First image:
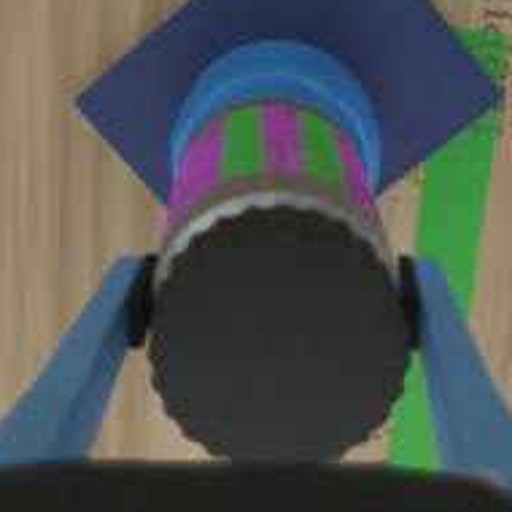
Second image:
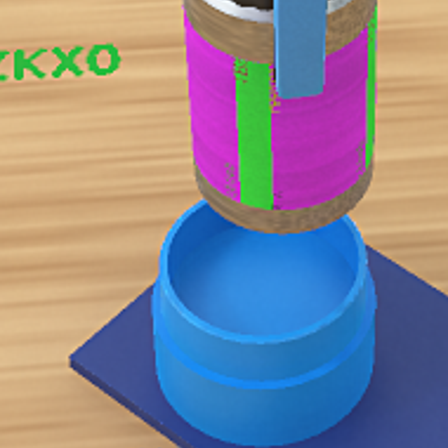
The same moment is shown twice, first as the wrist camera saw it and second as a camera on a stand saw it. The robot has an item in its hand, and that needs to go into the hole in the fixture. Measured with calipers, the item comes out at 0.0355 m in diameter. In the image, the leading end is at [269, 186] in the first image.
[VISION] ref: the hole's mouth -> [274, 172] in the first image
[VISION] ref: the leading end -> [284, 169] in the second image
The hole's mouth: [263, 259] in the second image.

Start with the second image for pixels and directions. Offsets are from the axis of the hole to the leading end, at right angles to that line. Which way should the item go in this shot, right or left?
It should go left.
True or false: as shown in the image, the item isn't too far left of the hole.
True
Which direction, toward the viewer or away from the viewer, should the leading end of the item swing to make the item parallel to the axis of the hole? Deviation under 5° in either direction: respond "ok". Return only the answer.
ok
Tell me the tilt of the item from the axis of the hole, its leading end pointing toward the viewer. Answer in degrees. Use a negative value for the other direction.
-2
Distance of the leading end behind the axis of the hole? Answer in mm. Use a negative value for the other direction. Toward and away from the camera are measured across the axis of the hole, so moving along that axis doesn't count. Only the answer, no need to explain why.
+0.9
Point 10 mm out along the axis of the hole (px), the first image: [273, 186]
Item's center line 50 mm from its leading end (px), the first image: [275, 288]
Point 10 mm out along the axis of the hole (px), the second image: [262, 226]
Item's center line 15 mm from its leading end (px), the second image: [283, 119]
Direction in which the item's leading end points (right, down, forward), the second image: [-0.02, 0.74, 0.67]
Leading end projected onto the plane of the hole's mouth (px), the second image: [285, 255]
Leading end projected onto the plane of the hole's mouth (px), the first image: [272, 151]
